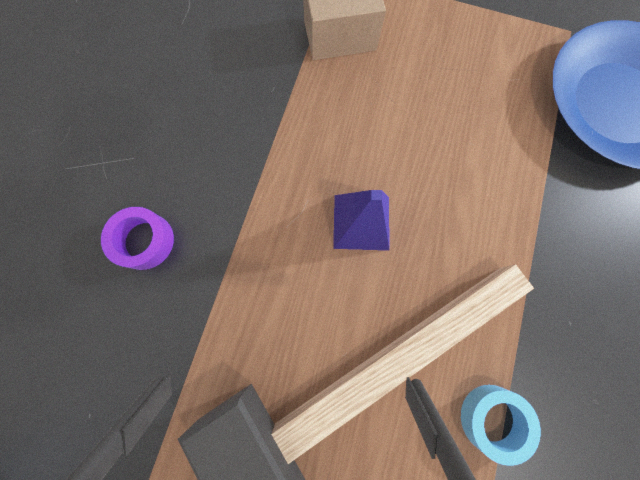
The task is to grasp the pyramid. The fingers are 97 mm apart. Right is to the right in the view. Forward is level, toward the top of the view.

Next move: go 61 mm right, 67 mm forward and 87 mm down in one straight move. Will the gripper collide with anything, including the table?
No.
